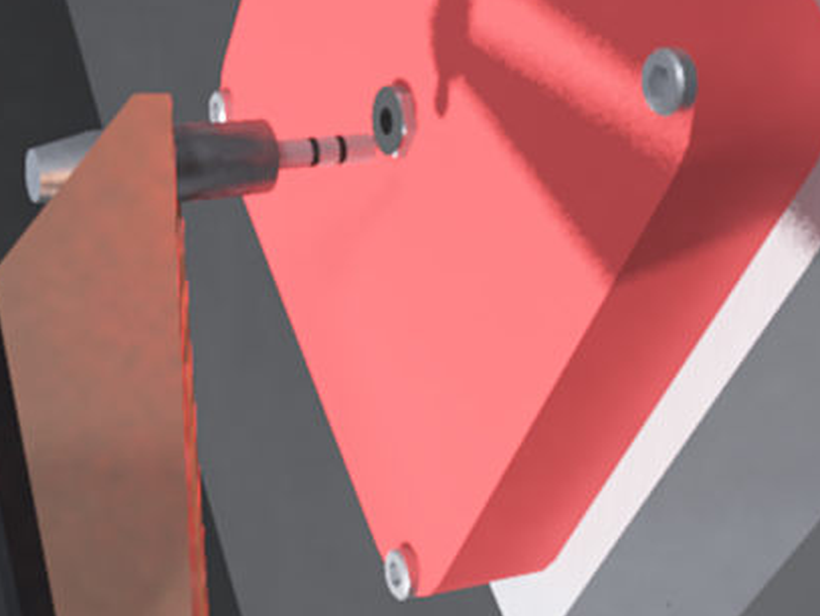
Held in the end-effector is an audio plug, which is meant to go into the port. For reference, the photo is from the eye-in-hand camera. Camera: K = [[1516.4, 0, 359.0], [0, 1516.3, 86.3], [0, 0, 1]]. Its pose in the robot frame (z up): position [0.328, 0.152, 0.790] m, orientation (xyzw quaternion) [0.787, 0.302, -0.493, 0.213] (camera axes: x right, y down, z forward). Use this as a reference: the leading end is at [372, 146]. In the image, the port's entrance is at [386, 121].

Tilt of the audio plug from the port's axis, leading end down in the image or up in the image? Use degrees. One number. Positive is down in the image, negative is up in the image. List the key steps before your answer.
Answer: Leading end at [372, 146]
30 mm back along its center line: [130, 167]
If it were straight, that would be at [126, 161]
The difference has a component of 5.8 px down in the image
At about 9.11 px/mm, that's 5.8 / 9.11 = 0.6 mm
Its rear end leans asin(0.6 / 30) = 1° that way, so its leading end points up in the image
=> -1
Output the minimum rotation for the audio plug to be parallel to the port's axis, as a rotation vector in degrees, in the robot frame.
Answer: [1, -2, 0]
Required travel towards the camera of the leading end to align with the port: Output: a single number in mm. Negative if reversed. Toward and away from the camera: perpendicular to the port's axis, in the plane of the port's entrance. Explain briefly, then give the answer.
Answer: Leading end at [372, 146], port at [386, 121]
Gap along the axis ≈ 6.7 mm
Pushed straight in, it lands at [422, 143]
Its miss has a component of 34.9 px towards the camera
Scale that way ≈ 3.63 px/mm
Offset = 34.9 / 3.63 = 9.6 mm
=> -9.6
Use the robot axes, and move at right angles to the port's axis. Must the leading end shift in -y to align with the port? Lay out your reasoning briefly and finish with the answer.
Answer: Move down in the image ≈ -3.0 mm, along [0.72, -0.69, 0.00]
Move away from the camera ≈ 9.6 mm, along [-0.69, -0.72, 0.00]
y: -3.0 × -0.69 + 9.6 × -0.72 = -4.8 mm
=> yes
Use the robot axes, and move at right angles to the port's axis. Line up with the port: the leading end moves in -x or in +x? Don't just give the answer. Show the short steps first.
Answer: Move down in the image ≈ -3.0 mm, along [0.72, -0.69, 0.00]
Move away from the camera ≈ 9.6 mm, along [-0.69, -0.72, 0.00]
x: -3.0 × 0.72 + 9.6 × -0.69 = -8.8 mm
=> -x
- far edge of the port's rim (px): [380, 121]
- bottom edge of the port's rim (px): [387, 135]
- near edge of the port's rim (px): [392, 120]
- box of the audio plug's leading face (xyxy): [367, 136, 377, 157]
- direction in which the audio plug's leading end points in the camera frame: [0.89, -0.06, 0.46]
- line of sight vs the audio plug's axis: 62°
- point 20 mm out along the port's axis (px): [237, 128]
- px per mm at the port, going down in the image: 7.9
